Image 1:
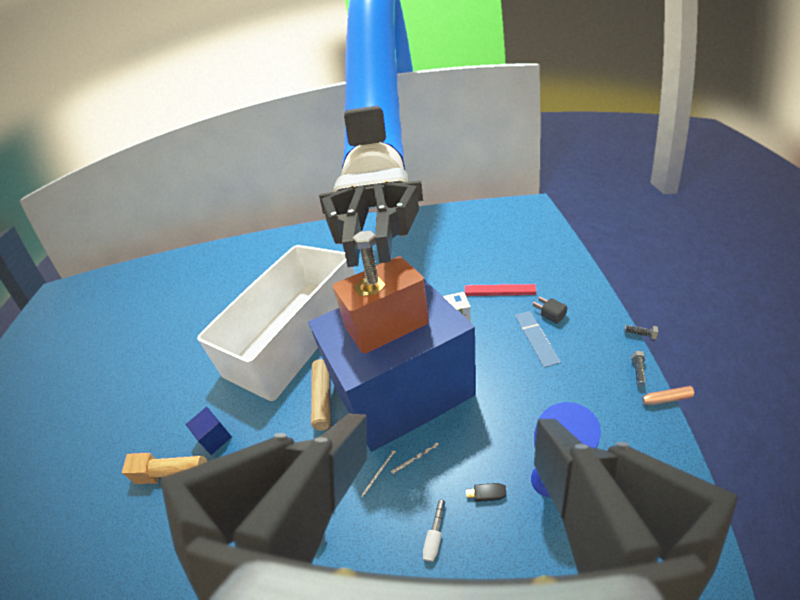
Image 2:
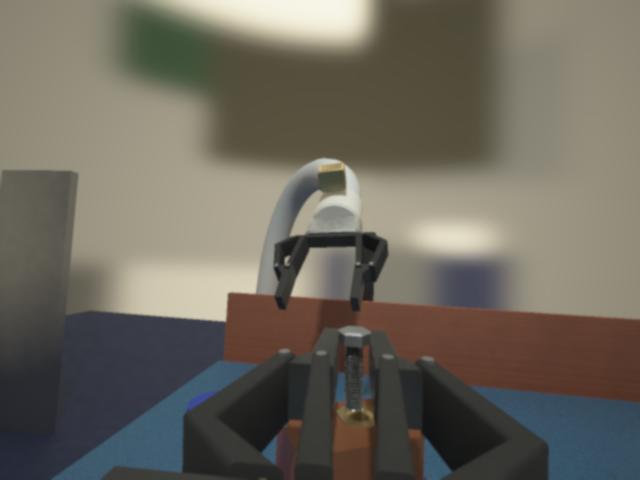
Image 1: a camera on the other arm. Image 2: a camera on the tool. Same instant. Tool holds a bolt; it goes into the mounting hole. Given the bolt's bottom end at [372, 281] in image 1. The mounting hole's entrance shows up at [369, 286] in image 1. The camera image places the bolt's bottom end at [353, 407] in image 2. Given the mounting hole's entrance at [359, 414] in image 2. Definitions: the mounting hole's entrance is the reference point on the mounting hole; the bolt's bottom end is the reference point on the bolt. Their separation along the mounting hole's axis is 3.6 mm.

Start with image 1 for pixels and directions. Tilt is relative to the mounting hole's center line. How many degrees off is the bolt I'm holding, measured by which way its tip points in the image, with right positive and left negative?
-2°
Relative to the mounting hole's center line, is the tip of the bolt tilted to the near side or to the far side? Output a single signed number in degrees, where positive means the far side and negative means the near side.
-3
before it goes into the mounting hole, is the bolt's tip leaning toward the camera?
yes
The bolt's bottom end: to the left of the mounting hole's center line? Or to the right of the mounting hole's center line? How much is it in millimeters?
right, 3 mm
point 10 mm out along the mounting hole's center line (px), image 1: [366, 276]
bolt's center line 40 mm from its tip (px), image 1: [364, 237]
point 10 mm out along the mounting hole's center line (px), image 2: [360, 395]
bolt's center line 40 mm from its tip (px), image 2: [354, 332]
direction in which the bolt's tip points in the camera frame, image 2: [-0.01, 1.00, -0.01]
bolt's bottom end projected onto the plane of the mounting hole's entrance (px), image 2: [353, 414]
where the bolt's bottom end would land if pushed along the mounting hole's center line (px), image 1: [373, 285]
